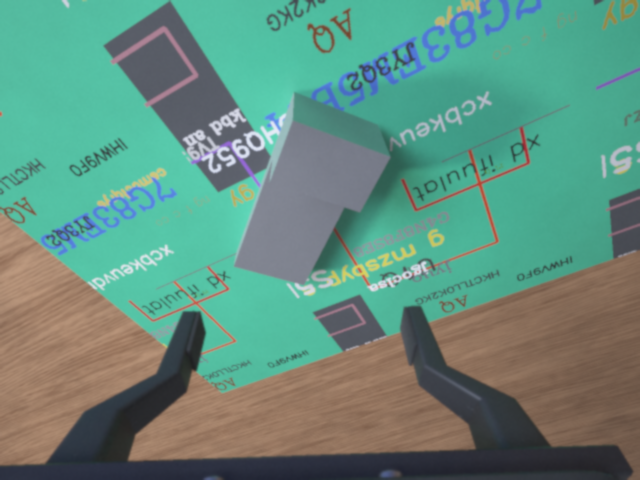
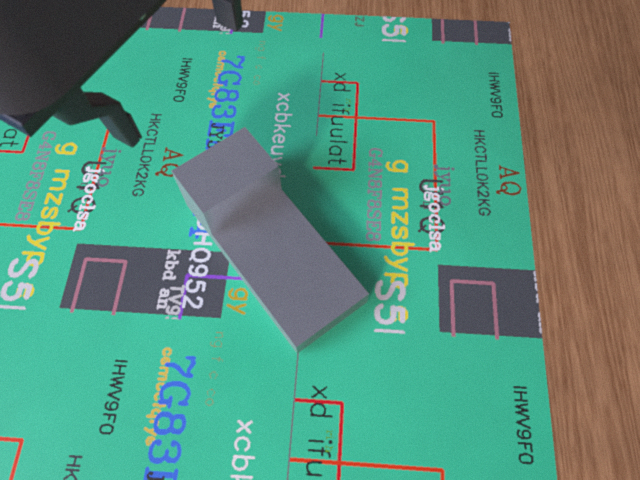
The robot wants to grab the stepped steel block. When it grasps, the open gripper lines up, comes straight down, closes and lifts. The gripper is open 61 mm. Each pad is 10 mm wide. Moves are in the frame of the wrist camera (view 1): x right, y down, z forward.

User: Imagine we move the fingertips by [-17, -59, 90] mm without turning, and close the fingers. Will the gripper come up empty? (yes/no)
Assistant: yes

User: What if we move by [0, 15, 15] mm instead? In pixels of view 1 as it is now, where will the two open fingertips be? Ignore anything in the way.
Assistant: [216, 356] and [392, 352]

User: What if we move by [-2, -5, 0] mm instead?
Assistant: [196, 304] and [394, 300]

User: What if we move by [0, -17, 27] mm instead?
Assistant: [224, 261] and [386, 258]

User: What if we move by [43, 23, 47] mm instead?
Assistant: [336, 353] and [479, 349]

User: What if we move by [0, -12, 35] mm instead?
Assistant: [229, 274] and [383, 271]

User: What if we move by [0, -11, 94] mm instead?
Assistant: [253, 265] and [365, 263]

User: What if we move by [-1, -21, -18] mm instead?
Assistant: [180, 254] and [412, 250]
